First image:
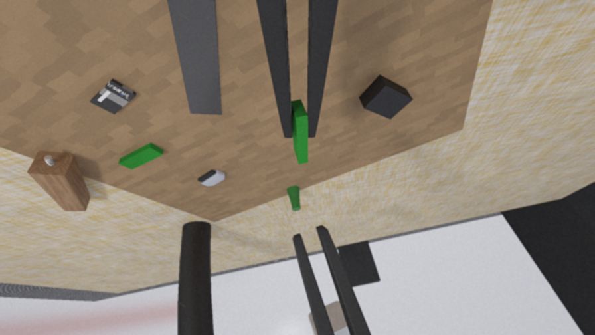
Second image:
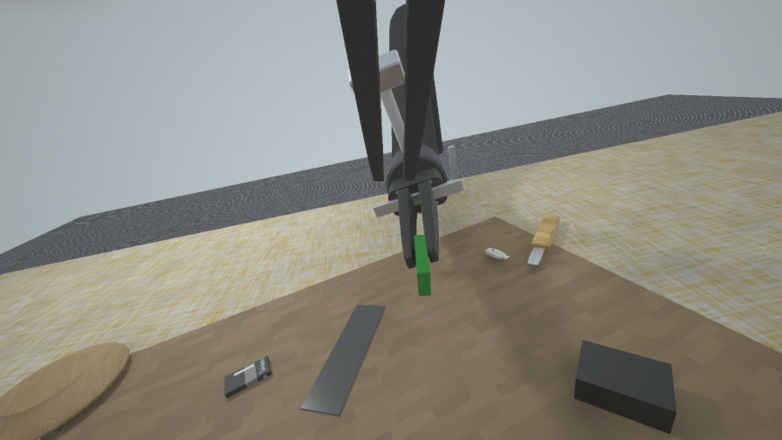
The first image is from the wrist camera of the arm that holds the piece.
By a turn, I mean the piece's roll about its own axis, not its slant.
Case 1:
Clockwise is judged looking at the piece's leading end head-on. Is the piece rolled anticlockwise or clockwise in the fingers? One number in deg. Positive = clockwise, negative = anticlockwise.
14
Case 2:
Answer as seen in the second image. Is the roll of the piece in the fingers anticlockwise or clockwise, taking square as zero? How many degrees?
14° clockwise
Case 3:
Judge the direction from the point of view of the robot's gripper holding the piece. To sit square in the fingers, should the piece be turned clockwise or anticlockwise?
clockwise
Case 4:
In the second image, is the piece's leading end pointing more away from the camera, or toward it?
toward
